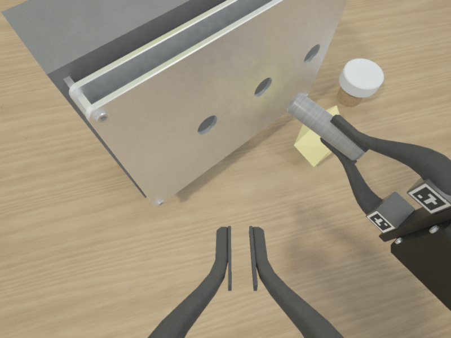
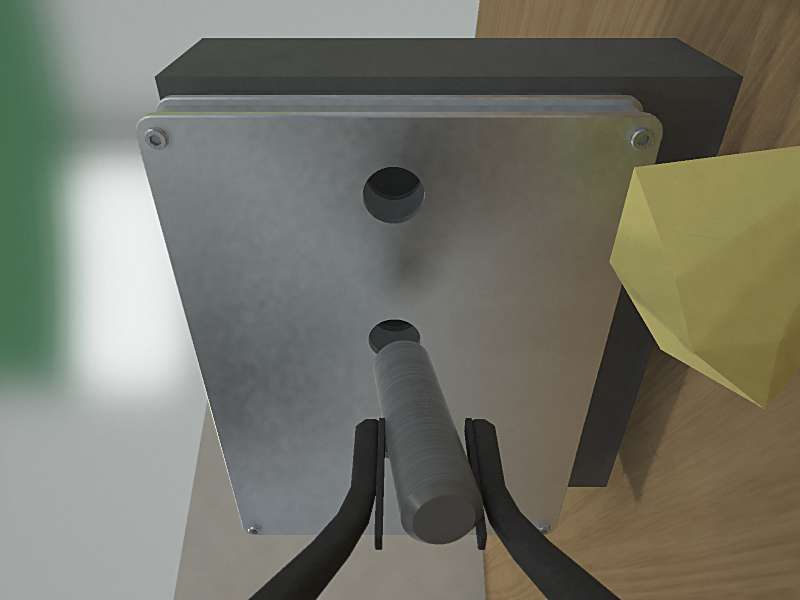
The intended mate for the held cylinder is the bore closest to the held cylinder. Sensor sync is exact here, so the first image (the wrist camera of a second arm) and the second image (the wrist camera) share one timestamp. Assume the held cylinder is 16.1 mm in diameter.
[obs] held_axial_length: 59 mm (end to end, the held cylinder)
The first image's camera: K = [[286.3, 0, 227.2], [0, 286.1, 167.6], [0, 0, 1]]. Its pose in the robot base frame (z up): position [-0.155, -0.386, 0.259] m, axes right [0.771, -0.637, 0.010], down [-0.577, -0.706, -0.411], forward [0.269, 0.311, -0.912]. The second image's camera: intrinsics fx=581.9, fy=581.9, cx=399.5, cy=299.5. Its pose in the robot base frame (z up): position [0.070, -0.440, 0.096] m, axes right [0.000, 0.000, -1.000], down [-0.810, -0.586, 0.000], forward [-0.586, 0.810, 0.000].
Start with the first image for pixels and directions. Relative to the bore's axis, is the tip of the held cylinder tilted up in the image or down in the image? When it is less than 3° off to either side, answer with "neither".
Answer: down
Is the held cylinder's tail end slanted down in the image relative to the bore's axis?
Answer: no
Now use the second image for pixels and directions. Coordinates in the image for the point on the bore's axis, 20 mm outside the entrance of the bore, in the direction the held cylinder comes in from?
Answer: (394, 384)
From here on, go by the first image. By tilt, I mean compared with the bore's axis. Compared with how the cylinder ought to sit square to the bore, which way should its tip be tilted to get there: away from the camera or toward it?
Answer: Away from the camera
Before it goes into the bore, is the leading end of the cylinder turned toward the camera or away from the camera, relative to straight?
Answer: toward
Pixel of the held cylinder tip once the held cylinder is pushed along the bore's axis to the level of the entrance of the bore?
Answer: (272, 83)
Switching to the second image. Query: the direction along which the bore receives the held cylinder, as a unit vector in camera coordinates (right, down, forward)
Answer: [0.00, -0.59, 0.81]
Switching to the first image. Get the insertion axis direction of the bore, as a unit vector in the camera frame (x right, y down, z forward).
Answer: [-0.64, -0.71, 0.31]
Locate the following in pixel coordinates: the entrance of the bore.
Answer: (263, 87)
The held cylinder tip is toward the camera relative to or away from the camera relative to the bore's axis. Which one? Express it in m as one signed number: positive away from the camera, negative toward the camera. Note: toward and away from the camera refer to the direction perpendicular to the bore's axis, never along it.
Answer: 0.0069
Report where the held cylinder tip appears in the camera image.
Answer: (292, 101)
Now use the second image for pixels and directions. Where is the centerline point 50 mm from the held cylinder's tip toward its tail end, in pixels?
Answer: (435, 486)
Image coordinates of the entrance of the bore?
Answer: (394, 339)
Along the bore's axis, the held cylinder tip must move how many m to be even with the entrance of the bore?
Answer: 0.0207 m
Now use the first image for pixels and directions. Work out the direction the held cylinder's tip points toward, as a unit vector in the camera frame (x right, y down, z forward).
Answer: [-0.77, -0.62, 0.12]
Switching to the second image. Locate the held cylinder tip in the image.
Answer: (401, 362)
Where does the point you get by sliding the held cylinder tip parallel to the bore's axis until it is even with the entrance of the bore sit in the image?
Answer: (401, 317)
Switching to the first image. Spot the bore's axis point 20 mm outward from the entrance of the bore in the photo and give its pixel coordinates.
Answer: (282, 105)
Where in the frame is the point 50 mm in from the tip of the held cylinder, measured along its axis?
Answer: (351, 144)
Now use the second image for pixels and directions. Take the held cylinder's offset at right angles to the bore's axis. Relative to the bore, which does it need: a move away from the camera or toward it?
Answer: away
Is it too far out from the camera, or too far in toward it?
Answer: Too far in toward the camera, 9.1 mm.
